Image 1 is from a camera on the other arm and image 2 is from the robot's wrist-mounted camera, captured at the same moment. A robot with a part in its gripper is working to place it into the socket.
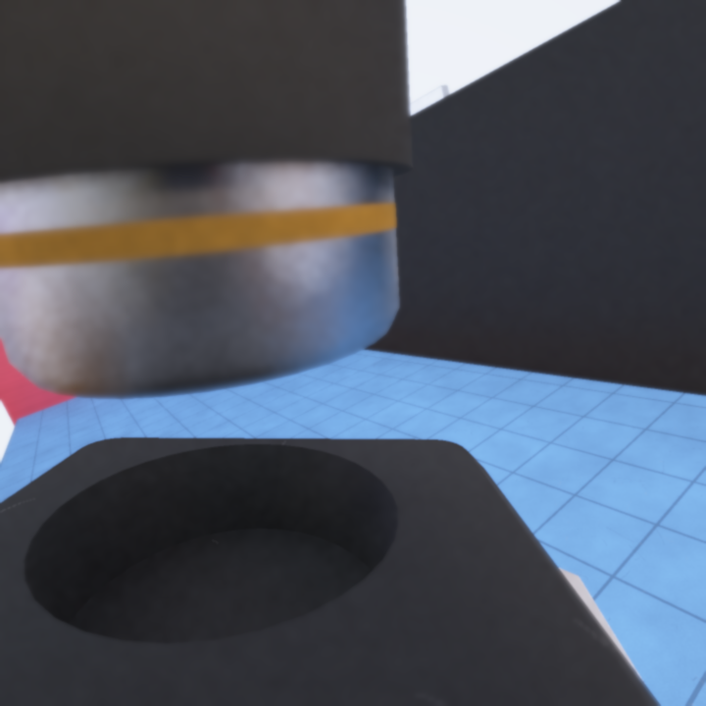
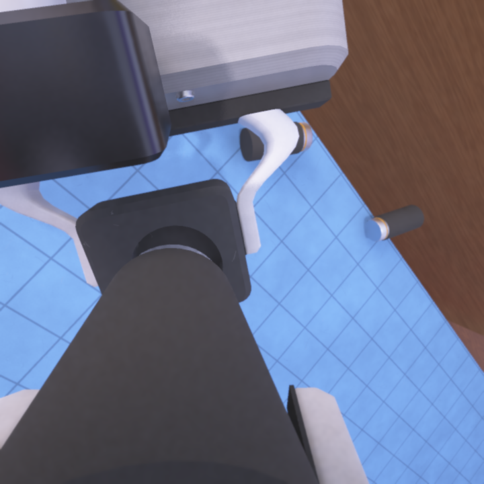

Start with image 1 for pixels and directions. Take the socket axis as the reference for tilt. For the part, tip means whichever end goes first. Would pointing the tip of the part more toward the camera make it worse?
No

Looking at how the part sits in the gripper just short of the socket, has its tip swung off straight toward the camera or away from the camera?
Its tip has swung 5° away from the camera.

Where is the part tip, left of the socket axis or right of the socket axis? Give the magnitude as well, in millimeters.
Right, 0.1 mm

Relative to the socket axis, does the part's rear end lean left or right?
Left

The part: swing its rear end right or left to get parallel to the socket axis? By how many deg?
Right, 7°
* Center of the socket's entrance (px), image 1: (230, 507)
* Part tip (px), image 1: (225, 332)
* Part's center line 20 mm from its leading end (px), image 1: (178, 52)
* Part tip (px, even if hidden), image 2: (172, 293)
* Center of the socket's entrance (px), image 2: (177, 268)
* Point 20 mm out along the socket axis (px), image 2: (171, 301)
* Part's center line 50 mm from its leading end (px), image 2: (161, 445)
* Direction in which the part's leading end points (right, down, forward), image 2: [-0.19, -0.21, 0.96]
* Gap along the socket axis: 15.6 mm
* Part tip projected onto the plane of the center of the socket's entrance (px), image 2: (177, 269)
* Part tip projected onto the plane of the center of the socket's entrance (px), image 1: (231, 506)

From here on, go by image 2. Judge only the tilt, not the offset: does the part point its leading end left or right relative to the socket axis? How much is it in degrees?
Left, 2°

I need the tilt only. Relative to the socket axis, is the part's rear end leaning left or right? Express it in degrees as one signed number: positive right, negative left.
+2
